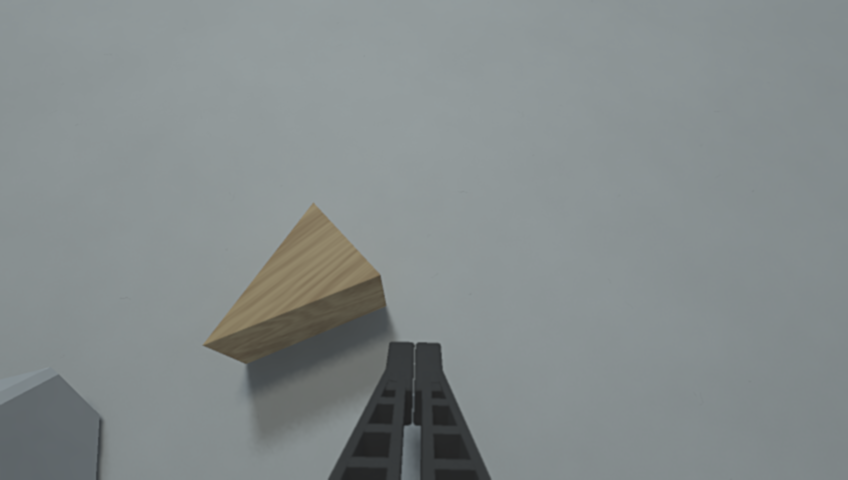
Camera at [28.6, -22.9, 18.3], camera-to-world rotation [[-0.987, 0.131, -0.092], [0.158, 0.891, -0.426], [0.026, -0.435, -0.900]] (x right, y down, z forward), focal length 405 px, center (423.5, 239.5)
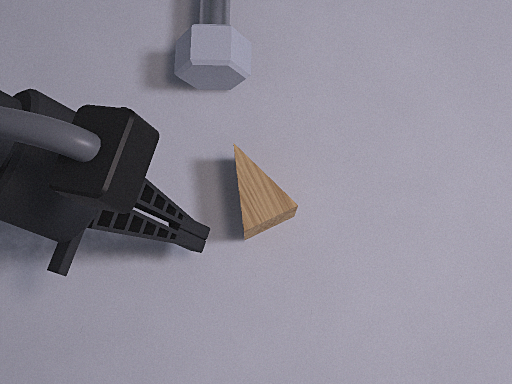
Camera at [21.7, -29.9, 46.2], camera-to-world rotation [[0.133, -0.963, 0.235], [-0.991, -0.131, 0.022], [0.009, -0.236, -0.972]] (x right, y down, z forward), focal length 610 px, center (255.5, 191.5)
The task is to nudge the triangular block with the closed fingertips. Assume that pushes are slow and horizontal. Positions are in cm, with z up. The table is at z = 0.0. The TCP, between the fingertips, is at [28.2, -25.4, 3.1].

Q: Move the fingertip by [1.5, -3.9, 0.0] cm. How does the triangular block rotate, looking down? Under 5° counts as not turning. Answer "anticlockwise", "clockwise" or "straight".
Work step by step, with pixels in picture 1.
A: The push goes from [414, 358] to [362, 265].
In picture 1, it goes mostly up.
The center of mass is at [313, 287]. Projected to the push's height, it's at [308, 279].
The push's line passes right of the center of mass.
Pushing up, right of the center of mass, turns it counterclockwise.
Answer: anticlockwise
